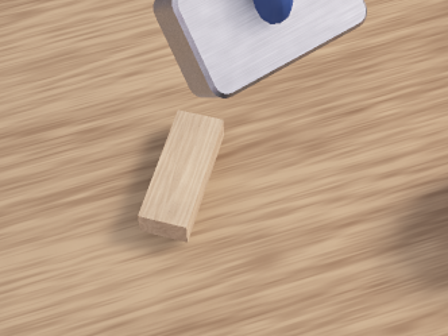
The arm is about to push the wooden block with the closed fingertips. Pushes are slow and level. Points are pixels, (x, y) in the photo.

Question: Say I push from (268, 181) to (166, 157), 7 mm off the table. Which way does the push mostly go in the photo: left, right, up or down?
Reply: left

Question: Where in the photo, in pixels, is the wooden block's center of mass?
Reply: (182, 174)

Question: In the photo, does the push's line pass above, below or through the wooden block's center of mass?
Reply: Above it

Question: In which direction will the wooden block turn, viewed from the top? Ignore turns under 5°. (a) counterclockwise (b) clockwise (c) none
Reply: a
